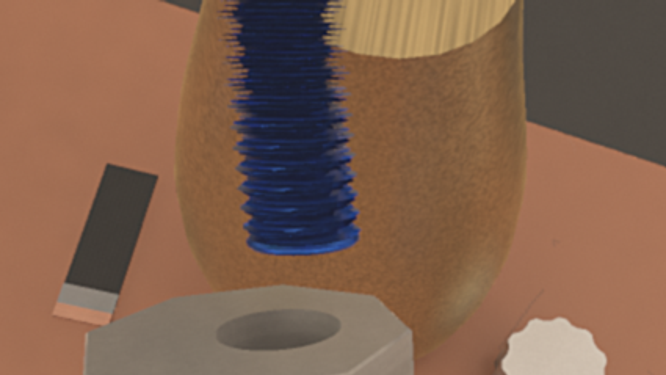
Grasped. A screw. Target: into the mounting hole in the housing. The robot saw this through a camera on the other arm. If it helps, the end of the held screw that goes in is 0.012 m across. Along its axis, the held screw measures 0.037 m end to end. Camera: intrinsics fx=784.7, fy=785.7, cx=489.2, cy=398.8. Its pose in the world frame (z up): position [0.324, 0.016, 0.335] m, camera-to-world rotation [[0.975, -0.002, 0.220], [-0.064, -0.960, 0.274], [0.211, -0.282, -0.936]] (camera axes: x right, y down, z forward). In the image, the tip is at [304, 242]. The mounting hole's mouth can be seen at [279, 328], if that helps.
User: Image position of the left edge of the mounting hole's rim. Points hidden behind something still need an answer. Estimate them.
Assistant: [214, 333]

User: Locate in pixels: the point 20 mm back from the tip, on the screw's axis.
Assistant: [283, 30]

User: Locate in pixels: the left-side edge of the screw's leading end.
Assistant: [246, 246]

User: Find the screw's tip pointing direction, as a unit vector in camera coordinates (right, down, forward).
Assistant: [0.00, 0.91, 0.42]

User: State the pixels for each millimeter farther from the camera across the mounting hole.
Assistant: 3.0

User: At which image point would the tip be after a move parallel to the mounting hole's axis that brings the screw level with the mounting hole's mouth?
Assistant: [312, 325]

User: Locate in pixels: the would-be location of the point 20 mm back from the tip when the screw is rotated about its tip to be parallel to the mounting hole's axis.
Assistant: [283, 30]

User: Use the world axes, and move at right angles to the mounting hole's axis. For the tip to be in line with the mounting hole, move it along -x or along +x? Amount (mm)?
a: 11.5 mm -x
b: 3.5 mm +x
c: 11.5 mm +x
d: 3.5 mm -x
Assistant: d

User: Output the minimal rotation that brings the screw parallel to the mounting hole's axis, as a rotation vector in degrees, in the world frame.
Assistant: [0, 0, 0]

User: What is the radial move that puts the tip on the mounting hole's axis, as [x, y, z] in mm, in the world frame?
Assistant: [-3.5, -0.3, -0.1]

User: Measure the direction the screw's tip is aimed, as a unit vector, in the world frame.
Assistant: [0.09, -0.76, -0.65]

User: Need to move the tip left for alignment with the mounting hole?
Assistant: Yes
